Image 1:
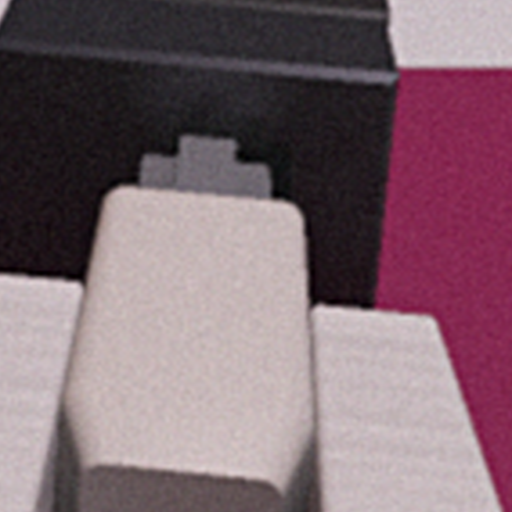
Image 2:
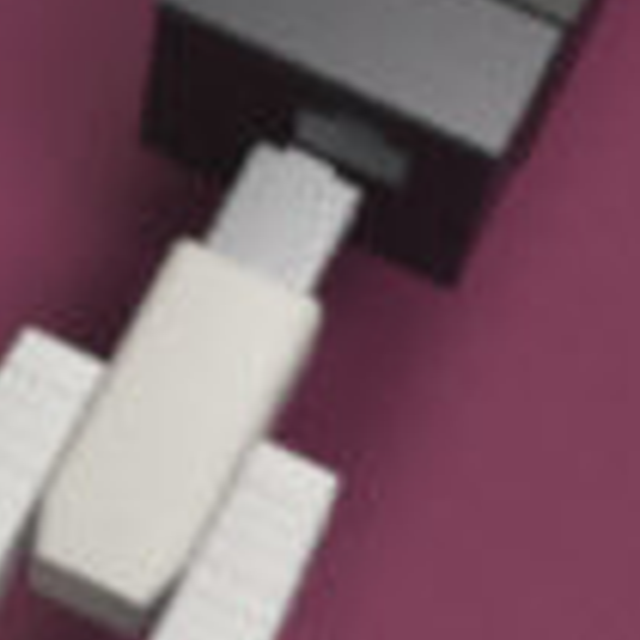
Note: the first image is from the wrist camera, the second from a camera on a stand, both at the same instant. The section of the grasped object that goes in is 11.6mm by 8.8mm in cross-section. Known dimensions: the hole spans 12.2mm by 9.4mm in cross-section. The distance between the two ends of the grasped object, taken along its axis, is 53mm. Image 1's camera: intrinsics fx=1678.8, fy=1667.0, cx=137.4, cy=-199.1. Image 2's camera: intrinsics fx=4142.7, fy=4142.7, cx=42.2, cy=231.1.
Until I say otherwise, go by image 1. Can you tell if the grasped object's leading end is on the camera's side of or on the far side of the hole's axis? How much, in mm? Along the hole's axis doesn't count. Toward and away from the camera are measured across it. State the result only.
0 mm

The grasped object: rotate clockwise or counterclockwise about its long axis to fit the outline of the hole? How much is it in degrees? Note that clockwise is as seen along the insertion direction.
0.0°

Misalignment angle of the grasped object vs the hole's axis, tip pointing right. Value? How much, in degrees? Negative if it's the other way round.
-0.1
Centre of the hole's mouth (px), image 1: [233, 172]
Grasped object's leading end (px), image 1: [204, 192]
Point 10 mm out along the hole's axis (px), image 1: [231, 216]
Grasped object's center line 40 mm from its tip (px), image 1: [185, 431]
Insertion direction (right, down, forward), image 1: [0.07, -0.19, 0.98]
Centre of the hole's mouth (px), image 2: [352, 147]
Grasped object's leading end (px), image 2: [307, 179]
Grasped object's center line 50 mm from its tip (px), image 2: [97, 574]
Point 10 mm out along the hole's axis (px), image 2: [312, 222]
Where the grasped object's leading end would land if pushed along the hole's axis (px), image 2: [330, 136]
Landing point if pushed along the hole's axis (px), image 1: [206, 167]
